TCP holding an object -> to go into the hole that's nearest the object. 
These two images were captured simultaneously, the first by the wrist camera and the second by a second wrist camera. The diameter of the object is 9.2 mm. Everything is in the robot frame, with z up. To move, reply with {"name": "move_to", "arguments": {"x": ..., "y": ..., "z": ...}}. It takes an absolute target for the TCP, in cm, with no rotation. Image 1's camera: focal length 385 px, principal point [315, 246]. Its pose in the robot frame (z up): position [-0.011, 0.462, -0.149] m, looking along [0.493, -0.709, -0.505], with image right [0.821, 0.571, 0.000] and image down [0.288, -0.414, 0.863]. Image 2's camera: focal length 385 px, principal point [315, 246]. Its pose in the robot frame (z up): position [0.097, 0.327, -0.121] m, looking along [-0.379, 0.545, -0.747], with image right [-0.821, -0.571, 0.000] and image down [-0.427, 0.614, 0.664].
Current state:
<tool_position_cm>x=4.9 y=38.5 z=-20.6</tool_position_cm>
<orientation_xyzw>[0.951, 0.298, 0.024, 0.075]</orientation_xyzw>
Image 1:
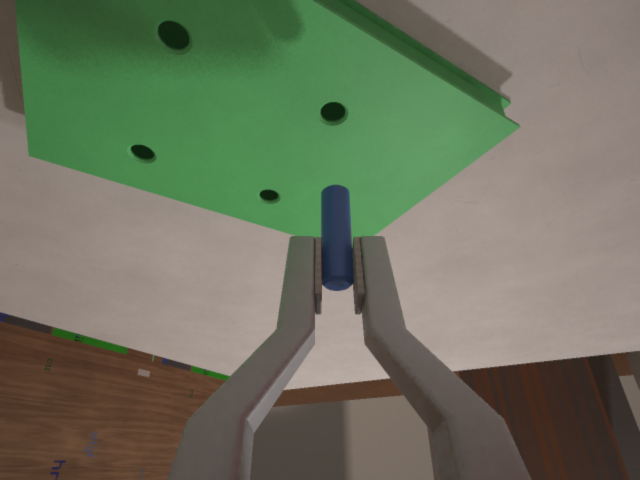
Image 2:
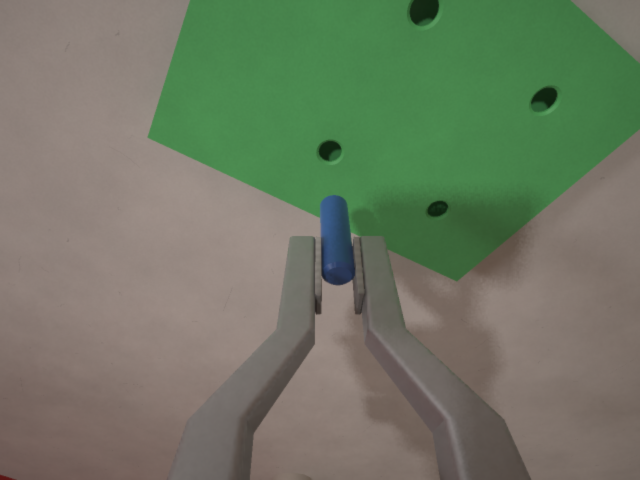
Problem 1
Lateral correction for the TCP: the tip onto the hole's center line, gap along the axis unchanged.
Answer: {"name": "move_to", "arguments": {"x": 4.9, "y": 38.5, "z": -20.6}}
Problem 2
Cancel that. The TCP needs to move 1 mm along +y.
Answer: {"name": "move_to", "arguments": {"x": 4.9, "y": 38.6, "z": -20.6}}
